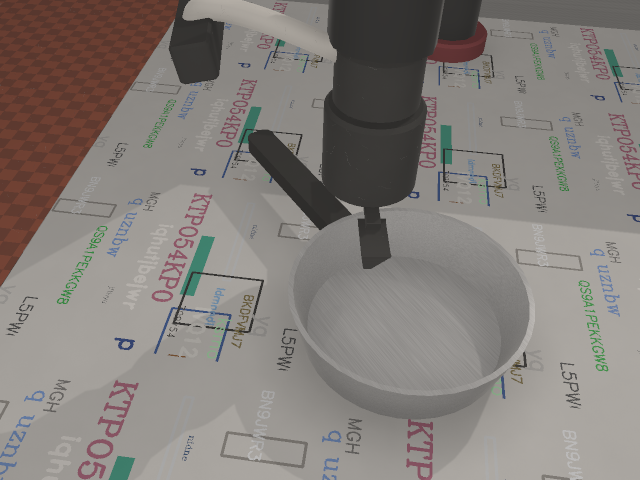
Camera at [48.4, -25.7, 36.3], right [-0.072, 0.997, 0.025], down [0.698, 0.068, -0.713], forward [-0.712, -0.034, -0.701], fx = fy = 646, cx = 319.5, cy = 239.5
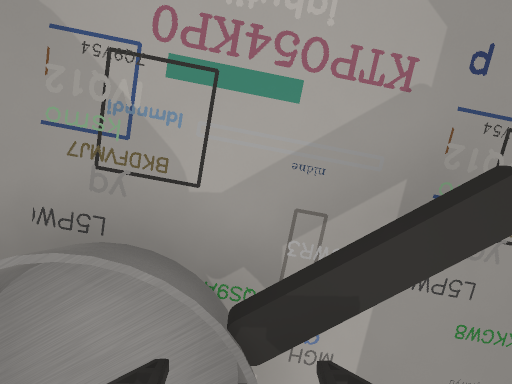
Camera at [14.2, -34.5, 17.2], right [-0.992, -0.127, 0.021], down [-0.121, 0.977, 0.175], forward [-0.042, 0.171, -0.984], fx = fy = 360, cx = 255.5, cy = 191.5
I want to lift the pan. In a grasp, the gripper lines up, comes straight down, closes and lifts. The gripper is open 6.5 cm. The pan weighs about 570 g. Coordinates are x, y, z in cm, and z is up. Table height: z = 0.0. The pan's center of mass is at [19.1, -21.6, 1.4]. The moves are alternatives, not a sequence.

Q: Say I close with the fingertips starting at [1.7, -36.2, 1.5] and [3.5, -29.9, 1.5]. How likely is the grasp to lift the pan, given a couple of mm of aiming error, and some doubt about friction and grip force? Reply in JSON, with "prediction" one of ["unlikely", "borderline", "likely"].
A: {"prediction": "unlikely"}

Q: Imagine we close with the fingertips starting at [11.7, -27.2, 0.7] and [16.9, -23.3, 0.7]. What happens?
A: A finger hits the pan on the way in.
